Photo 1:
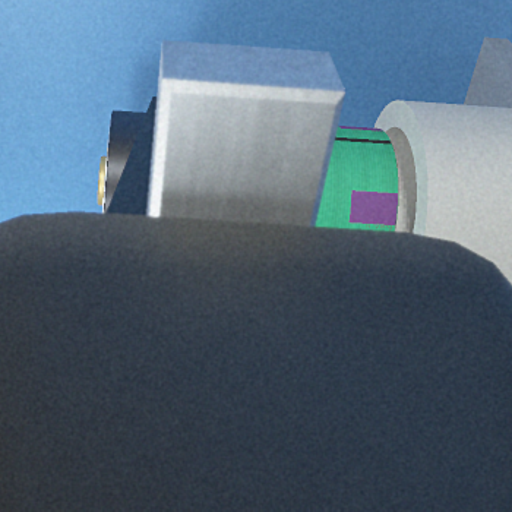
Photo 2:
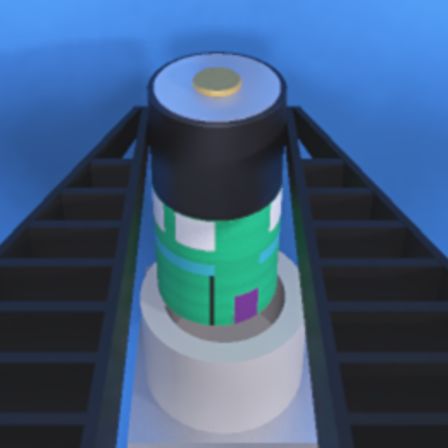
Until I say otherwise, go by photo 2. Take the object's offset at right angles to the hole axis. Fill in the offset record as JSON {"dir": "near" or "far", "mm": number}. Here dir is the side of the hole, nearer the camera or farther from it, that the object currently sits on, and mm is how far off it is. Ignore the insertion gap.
{"dir": "far", "mm": 2.1}

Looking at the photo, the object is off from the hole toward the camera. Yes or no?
No

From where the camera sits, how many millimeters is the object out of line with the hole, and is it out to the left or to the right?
1.5 mm, to the left

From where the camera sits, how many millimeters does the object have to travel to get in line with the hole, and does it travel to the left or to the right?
1.5 mm, to the right

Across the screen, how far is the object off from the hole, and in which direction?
1.5 mm to the left
